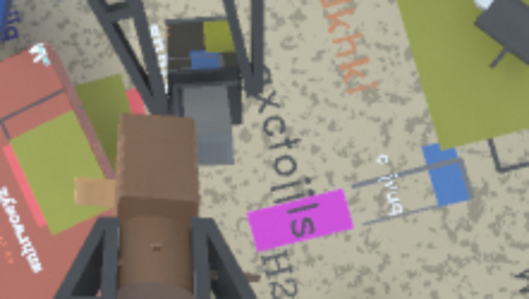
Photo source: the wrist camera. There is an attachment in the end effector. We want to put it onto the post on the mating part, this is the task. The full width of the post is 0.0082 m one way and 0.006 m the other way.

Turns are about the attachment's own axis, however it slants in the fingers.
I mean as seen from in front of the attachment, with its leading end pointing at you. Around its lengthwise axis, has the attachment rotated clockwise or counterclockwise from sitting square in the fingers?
Counterclockwise

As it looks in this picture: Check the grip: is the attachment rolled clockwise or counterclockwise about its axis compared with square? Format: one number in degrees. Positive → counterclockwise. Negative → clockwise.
-4

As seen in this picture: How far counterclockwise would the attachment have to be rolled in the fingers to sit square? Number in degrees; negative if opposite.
4
